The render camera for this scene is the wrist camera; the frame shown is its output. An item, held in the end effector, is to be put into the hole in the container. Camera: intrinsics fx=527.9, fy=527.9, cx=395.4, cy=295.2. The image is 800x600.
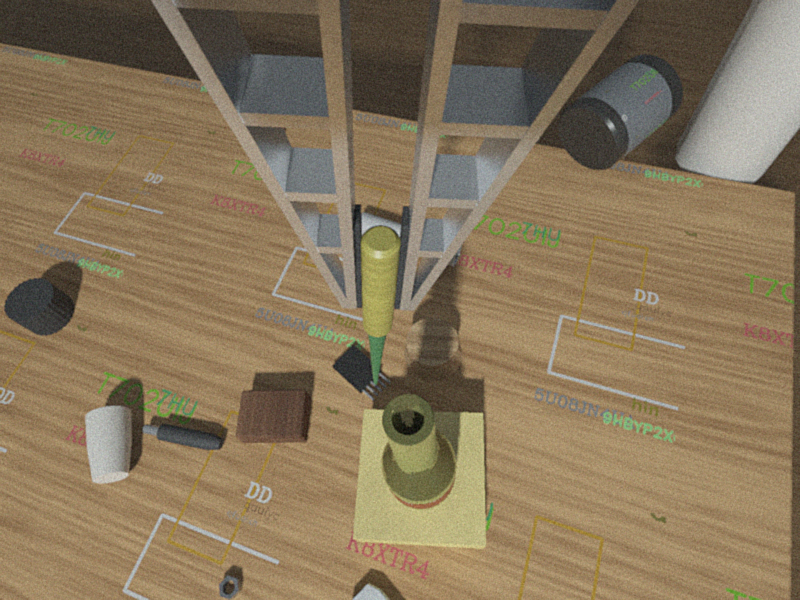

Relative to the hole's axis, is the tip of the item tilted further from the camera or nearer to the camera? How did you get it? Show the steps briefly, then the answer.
If it were straight, the item would be seen about 20° from end-on
It's seen about 18° from end-on
Its tail end leans 20 - 18 = 2° nearer to the camera, so its tip points further from the camera
Answer: Further
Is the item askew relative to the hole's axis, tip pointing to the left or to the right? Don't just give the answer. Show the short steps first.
Tip at [375, 382]
50 mm back along its center line: [377, 322]
If it were straight, that would be at [353, 321]
The difference has a component of 23.2 px to the right
At about 3.83 px/mm, that's 23.2 / 3.83 = 6.1 mm
Its tail end leans asin(6.1 / 50) = 7° that way, so its tip points to the left
Answer: Left
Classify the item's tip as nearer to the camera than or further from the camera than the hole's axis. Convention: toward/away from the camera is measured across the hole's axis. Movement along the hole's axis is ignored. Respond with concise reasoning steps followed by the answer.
Tip at [375, 382], hole at [408, 418]
Gap along the axis ≈ 0.2 mm
Pushed straight in, it lands at [375, 383]
Its miss has a component of 43.9 px further from the camera
Scale that way ≈ 2.86 px/mm
Offset = 43.9 / 2.86 = 15.3 mm
Answer: Further
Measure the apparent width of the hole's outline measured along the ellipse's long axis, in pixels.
33 px
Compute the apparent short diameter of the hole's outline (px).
33 px
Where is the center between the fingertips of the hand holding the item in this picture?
[378, 299]
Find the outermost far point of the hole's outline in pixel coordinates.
[403, 403]
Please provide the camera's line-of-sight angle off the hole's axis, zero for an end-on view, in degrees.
15°
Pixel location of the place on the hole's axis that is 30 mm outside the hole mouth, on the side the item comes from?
[401, 390]
